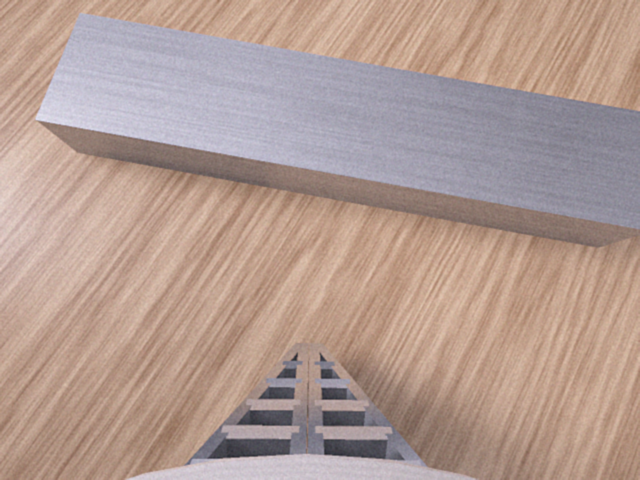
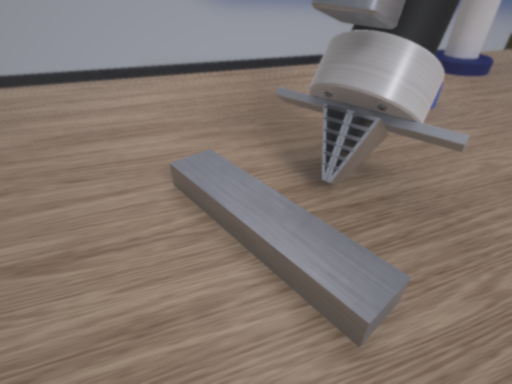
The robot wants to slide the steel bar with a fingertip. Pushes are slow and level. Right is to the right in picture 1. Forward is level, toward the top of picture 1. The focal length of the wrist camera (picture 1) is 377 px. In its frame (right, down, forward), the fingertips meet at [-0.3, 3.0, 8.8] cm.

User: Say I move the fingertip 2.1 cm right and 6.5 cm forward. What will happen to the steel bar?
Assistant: It slides, and turns counterclockwise by about 20° (seen from above).
